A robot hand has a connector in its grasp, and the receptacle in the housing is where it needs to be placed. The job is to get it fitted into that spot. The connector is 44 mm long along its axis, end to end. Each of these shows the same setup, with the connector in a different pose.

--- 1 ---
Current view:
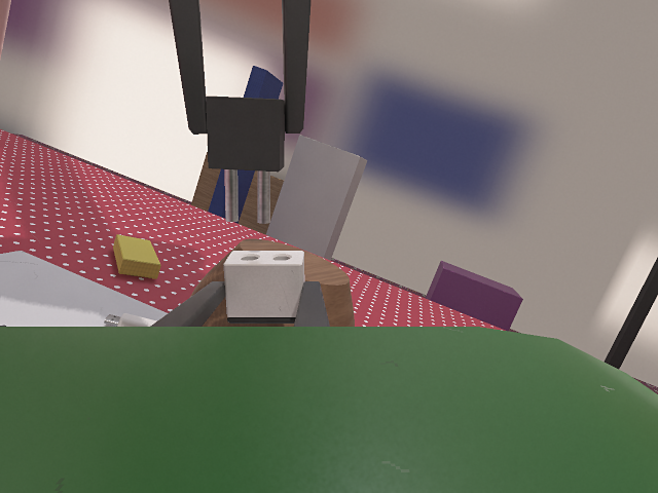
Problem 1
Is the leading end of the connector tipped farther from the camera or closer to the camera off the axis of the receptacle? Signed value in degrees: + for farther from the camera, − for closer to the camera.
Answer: 0
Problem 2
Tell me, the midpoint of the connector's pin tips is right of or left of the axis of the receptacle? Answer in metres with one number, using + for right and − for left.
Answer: -0.006
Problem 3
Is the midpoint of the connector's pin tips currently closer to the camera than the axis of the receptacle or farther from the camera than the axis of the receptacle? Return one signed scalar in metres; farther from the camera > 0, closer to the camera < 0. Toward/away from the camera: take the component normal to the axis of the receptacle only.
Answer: 0.005
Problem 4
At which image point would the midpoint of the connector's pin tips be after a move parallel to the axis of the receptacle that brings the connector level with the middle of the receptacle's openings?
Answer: [249, 253]

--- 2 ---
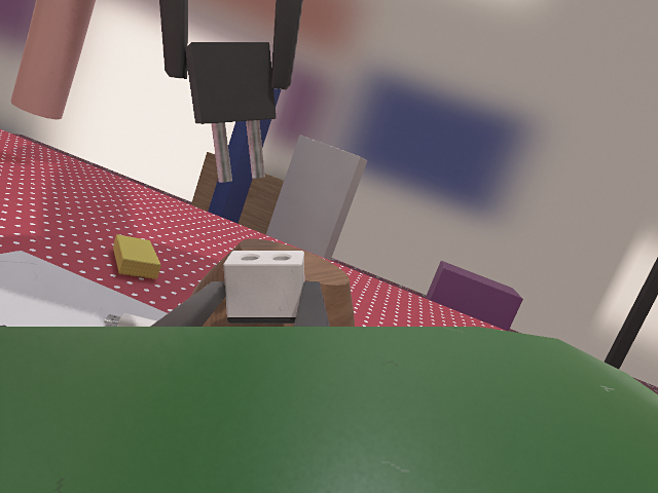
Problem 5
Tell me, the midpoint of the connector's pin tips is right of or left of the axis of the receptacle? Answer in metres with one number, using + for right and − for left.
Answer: -0.007
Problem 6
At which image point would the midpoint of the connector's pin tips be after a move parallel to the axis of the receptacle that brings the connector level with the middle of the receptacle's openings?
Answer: [246, 257]

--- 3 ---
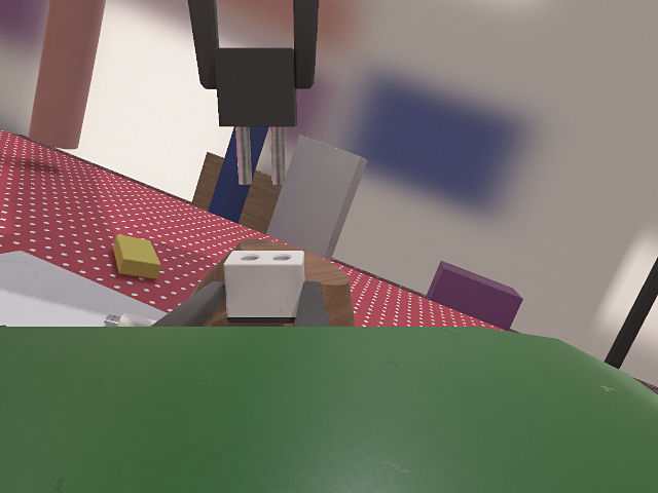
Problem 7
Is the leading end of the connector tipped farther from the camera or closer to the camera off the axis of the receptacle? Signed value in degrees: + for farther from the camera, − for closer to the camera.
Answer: 0
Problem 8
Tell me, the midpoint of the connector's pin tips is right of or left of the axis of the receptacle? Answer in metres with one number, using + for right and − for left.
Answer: 0.000
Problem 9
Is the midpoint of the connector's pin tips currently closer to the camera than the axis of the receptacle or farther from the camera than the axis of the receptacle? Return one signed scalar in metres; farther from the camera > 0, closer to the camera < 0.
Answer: 0.000
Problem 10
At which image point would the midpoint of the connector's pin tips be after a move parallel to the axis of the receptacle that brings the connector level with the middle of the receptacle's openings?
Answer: [265, 257]

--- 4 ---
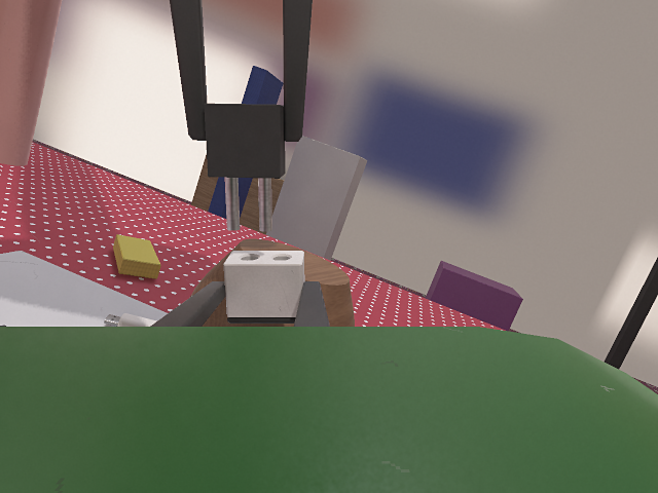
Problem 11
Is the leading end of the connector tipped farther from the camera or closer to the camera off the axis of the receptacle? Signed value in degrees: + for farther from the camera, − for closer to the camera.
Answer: -1
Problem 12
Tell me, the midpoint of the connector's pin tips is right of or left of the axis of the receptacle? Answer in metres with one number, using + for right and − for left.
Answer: -0.005
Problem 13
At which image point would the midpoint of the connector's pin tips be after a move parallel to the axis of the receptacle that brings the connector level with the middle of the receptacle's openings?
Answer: [251, 257]

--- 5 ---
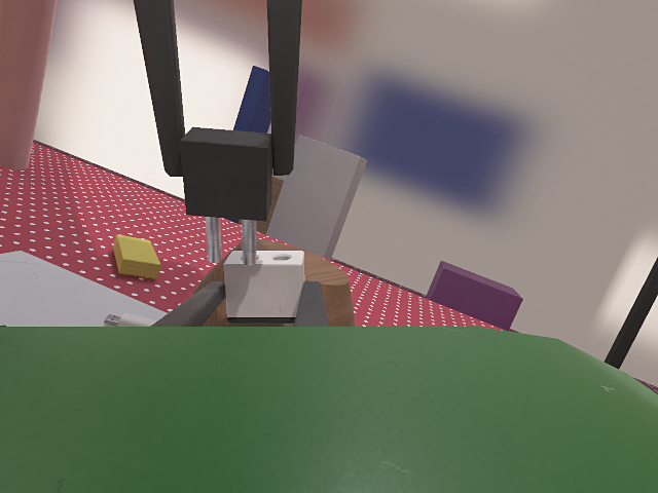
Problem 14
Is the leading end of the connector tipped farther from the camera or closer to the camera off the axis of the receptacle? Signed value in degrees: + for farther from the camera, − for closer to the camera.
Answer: 15
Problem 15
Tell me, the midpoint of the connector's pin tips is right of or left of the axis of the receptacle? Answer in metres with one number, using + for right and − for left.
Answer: -0.012
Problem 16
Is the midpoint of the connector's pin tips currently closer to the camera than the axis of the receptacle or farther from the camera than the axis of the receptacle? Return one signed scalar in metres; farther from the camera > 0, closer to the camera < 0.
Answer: -0.010
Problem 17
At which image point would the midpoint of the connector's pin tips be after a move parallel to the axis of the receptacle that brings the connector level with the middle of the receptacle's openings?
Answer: [232, 268]

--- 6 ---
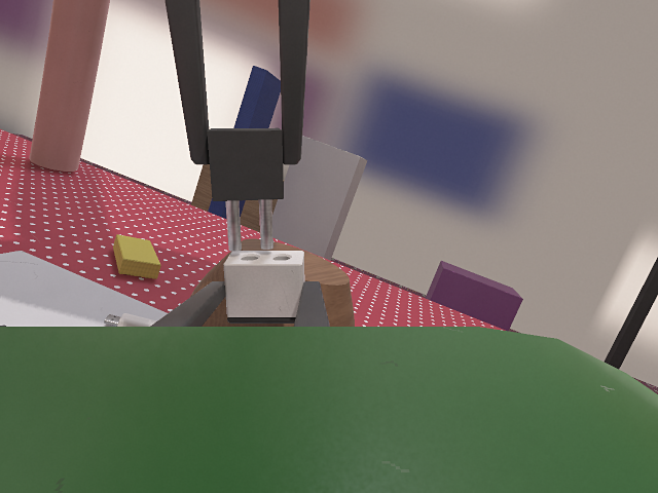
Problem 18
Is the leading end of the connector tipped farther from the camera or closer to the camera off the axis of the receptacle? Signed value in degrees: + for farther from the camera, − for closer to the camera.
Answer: 0
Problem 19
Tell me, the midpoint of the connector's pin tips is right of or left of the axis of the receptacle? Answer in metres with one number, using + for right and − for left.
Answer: -0.005
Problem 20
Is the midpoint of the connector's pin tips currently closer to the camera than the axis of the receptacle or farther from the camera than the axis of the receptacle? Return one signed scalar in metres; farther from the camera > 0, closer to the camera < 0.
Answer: 0.004
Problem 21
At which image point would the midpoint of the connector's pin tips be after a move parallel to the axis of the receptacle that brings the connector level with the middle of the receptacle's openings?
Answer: [251, 254]
